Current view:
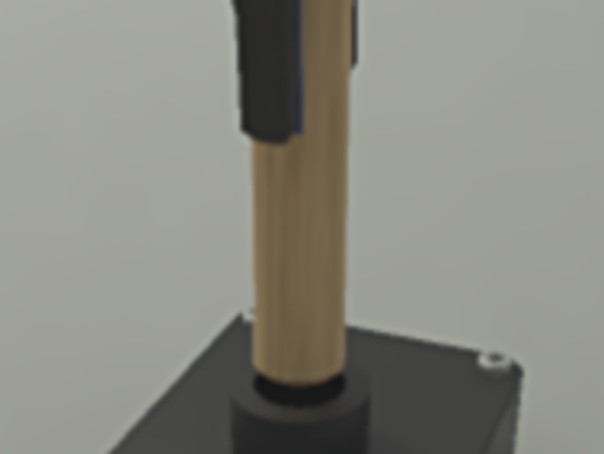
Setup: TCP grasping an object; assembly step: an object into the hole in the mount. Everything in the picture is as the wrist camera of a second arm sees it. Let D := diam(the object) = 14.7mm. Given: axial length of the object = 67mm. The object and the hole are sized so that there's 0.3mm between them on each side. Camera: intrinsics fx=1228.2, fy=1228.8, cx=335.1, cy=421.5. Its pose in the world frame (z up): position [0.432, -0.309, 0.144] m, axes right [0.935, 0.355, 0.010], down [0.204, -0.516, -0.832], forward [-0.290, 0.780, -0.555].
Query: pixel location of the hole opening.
[299, 382]
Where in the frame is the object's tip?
[299, 368]
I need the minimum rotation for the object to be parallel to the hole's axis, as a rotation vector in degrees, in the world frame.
[5, 1, 0]
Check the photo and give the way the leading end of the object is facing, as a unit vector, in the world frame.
[0.02, -0.09, -1.00]
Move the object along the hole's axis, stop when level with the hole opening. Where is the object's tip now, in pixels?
[299, 375]
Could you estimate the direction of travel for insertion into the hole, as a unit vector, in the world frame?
[0.00, 0.00, -1.00]
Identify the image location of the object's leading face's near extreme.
[299, 385]
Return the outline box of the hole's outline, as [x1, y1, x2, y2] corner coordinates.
[252, 358, 346, 408]
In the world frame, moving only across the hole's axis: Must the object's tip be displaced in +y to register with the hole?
no
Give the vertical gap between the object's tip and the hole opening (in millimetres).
1.2 mm
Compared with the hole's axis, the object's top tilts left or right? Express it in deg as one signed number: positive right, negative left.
1
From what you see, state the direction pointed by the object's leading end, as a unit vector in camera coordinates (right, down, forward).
[-0.02, 0.88, 0.48]
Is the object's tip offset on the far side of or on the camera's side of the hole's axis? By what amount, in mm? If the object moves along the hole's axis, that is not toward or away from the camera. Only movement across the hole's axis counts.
far side, 2.4 mm
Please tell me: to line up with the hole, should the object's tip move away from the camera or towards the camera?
towards
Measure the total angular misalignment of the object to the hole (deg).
5 deg
